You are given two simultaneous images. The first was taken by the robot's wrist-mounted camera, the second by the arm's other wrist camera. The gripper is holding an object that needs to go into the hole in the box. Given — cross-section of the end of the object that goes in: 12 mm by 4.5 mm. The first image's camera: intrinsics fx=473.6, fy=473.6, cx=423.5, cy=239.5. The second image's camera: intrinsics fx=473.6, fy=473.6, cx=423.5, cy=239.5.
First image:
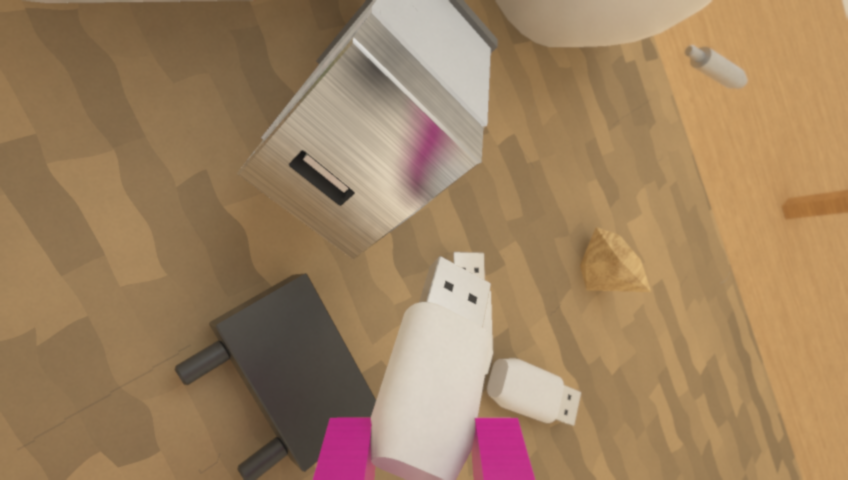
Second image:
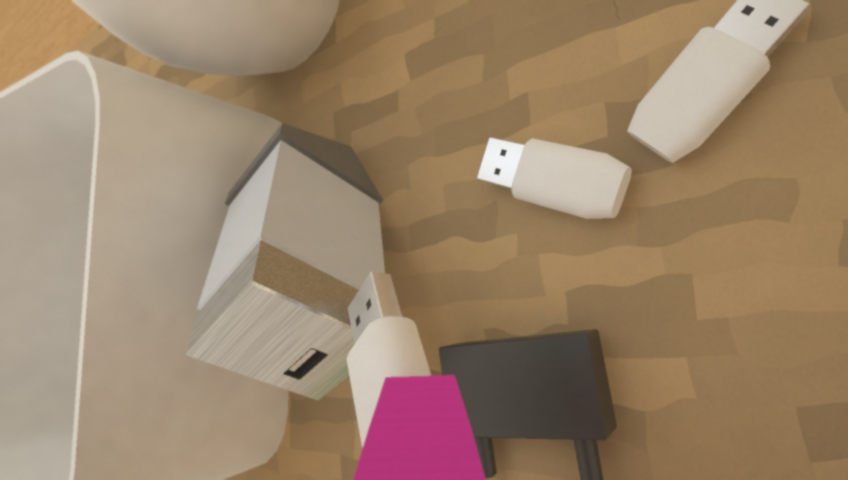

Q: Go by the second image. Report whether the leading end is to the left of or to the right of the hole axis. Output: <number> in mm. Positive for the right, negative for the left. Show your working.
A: Leading end at [368, 291], hole at [305, 364]
Gap along the axis ≈ 3.8 mm
Pushed straight in, it lands at [367, 278]
Its miss has a component of 60.1 px to the right
Scale that way ≈ 4.48 px/mm
Offset = 60.1 / 4.48 = 13.4 mm
Final answer: 13.4
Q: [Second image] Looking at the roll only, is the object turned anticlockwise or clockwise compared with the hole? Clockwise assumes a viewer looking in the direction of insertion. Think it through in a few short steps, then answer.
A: Across its leading end, its midline runs from [358, 289] to [378, 292]
Matched to the hole, that would run from [359, 288] to [376, 294]
So it's rolled about 15° anticlockwise
Final answer: Anticlockwise
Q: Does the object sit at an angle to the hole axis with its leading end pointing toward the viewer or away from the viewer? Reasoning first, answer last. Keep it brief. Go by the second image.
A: Leading end at [368, 291]
10 mm back along its center line: [378, 331]
If it were straight, that would be at [370, 329]
The difference has a component of 3.4 px away from the viewer
At about 3.46 px/mm, that's 3.4 / 3.46 = 1.0 mm
Its tail end leans asin(1.0 / 10) = 6° that way, so its leading end points toward the viewer
Final answer: Toward
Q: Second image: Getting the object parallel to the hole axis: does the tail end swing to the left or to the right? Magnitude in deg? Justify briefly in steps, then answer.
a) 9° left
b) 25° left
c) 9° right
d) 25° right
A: Leading end at [368, 291]
10 mm back along its center line: [378, 331]
If it were straight, that would be at [370, 329]
The difference has a component of 8.1 px to the right
At about 5.3 px/mm, that's 8.1 / 5.3 = 1.5 mm
Its tail end leans asin(1.5 / 10) = 9° that way, so its leading end points to the left
Final answer: a
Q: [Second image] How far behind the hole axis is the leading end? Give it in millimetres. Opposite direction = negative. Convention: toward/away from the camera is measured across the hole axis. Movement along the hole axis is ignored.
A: -29.4
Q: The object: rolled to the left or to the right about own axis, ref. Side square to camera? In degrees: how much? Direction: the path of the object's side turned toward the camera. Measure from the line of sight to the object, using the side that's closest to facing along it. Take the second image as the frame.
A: 32° right
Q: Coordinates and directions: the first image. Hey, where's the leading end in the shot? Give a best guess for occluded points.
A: [460, 274]
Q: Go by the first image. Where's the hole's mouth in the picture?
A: [322, 179]
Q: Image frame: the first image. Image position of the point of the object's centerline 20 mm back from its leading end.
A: [438, 364]
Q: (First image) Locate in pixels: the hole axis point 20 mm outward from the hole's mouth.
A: [285, 249]
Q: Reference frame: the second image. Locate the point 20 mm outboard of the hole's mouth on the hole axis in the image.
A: [299, 443]
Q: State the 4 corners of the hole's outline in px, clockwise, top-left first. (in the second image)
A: [282, 374], [311, 347], [329, 354], [299, 380]
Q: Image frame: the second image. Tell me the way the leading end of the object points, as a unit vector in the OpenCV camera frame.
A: [-0.26, -0.71, 0.66]
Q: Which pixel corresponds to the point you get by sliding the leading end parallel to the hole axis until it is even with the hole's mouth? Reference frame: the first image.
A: [461, 261]
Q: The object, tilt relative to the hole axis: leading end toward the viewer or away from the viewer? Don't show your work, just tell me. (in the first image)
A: Toward
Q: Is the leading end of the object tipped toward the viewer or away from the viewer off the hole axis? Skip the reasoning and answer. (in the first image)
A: Toward
